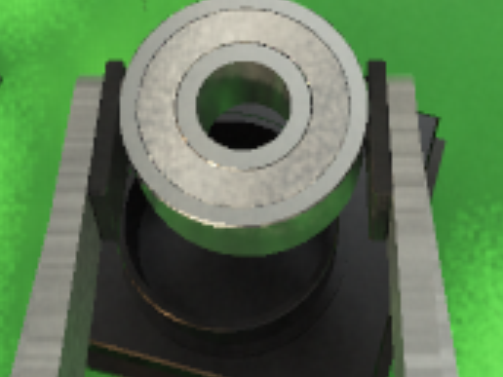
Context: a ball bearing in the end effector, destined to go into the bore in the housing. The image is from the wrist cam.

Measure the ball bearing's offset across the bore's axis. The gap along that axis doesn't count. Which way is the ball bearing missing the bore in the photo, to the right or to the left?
It's missing it to the right.
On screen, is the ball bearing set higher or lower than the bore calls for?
higher
